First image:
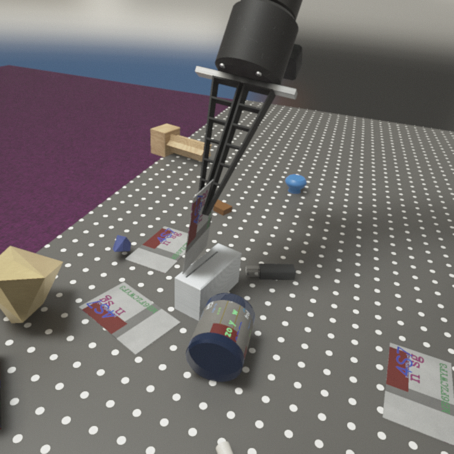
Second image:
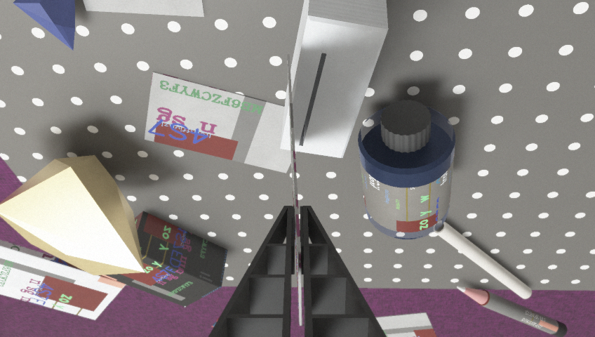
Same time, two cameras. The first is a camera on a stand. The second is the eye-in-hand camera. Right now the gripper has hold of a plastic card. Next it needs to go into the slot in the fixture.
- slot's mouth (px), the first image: (202, 263)
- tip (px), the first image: (195, 259)
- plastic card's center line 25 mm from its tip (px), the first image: (198, 239)
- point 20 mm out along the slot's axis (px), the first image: (203, 247)
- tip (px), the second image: (289, 103)
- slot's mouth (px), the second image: (311, 103)
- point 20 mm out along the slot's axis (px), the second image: (309, 138)
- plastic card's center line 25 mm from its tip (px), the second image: (292, 149)
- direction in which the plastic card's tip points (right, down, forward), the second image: [-0.05, -0.79, 0.62]
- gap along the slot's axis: 0.2 cm
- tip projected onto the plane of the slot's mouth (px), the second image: (290, 100)
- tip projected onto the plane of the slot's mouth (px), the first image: (195, 260)

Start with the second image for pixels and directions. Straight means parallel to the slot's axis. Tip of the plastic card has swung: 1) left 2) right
1

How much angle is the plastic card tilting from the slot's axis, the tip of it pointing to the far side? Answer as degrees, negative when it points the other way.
-0.6

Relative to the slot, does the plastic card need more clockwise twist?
Yes.

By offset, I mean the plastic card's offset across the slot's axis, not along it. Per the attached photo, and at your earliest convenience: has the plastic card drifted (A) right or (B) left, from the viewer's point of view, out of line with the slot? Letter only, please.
B

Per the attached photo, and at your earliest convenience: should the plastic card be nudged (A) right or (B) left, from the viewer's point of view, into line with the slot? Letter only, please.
A

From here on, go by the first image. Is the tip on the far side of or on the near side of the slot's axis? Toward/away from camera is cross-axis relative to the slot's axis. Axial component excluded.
far side

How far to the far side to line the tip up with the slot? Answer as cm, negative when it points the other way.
-0.5
